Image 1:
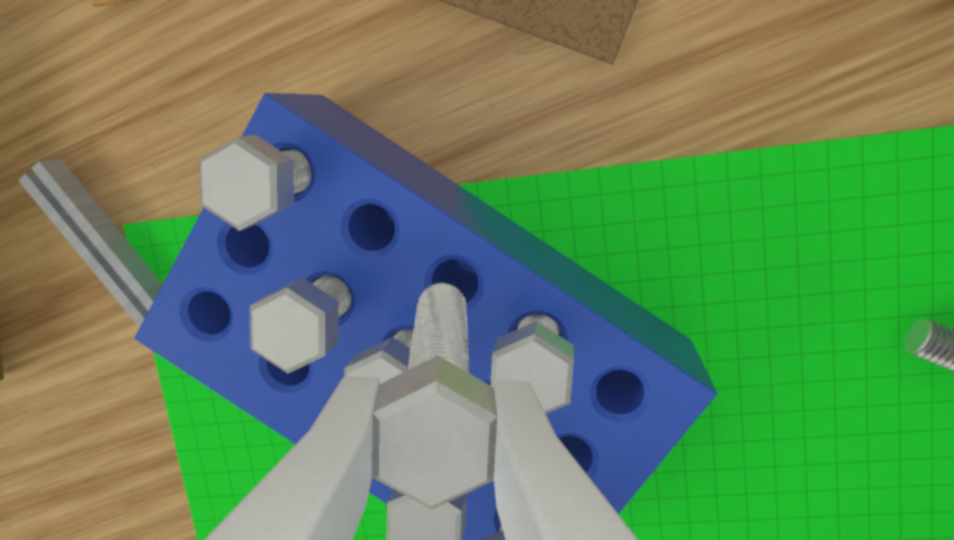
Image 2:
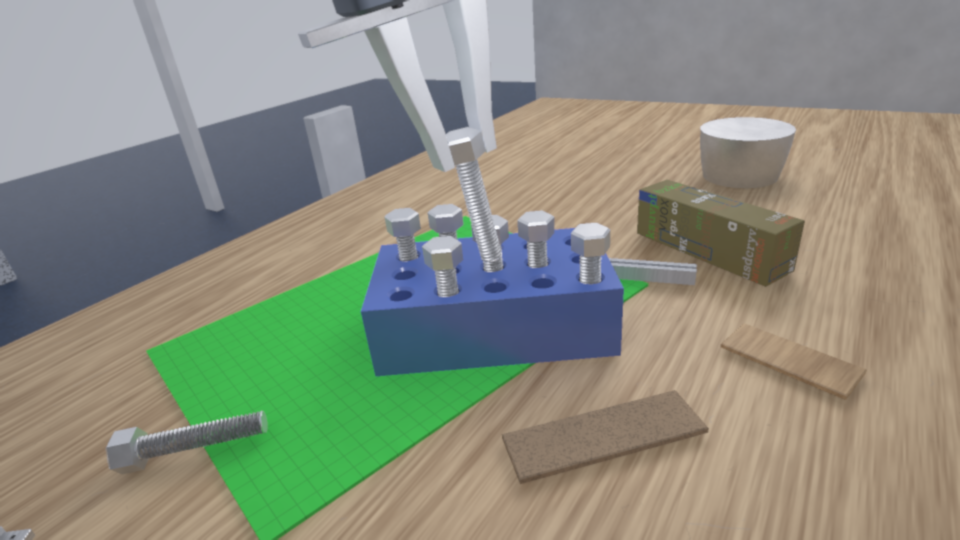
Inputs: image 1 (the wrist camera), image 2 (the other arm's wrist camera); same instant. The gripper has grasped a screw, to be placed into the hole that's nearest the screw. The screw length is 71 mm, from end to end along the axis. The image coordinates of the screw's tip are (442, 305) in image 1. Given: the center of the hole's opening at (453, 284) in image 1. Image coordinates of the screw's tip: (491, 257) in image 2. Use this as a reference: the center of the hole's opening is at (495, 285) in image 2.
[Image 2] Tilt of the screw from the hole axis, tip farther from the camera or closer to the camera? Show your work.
If it were straight, the screw would be seen about 63° from end-on
It's seen about 60° from end-on
Its back end leans 63 - 60 = 3° closer to the camera, so its tip points farther from the camera
So: Farther

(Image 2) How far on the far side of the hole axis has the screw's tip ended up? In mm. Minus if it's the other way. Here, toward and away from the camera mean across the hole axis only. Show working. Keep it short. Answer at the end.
Image 2: tip at (491, 257), hole at (495, 285)
Image 1: tip at (442, 305), hole at (453, 284)
Let g be the gap along the axis, d the offset away from image 2's camera, and s the offset to the right in image 2
s ≈ -0.4 mm
In image 2 it looks 15.8 mm out along the axis: 0.86 g + 0.5 d = 15.8
In image 1 it looks 5.9 mm out along the axis: 0.29 g + 0.96 d = 5.9
Solving: g = 18.0 mm, d = 0.7 mm
So: 0.7

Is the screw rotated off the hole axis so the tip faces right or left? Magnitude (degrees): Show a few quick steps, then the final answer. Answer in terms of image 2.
Tip at (491, 257)
50 mm back along its center line: (469, 174)
If it were straight, that would be at (484, 170)
The difference has a component of 15.0 px left
At about 1.96 px/mm, that's 15.0 / 1.96 = 7.7 mm
Its back end leans asin(7.7 / 50) = 9° that way, so its tip points right
So: 9 degrees right
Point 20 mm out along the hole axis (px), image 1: (440, 304)
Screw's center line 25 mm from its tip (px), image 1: (440, 341)
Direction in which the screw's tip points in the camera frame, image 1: [-0.03, -0.26, 0.97]
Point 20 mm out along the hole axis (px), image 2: (492, 254)
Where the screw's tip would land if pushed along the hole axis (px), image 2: (494, 284)
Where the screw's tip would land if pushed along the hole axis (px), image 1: (453, 287)

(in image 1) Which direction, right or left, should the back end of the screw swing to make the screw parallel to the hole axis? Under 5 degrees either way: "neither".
Left

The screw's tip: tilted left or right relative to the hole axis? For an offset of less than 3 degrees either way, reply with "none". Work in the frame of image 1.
Left
